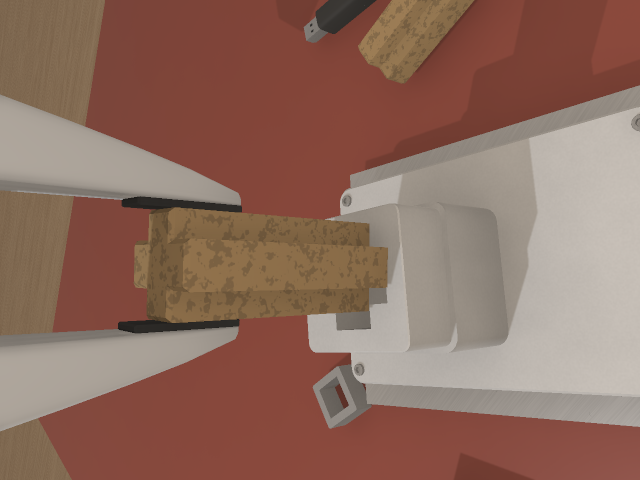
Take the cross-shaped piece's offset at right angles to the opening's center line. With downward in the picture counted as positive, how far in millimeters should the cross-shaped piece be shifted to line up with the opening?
+4.6 mm
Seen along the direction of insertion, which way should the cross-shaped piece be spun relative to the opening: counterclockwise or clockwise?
It should be spun counterclockwise.
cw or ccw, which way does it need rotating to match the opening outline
ccw
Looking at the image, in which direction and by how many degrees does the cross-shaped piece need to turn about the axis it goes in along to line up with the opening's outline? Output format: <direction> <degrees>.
counterclockwise 6.9
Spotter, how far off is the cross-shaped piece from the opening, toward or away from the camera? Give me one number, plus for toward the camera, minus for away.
+3.4 mm
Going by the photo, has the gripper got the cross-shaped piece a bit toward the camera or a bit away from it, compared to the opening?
A bit toward the camera, 3.4 mm.
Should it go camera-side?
No.
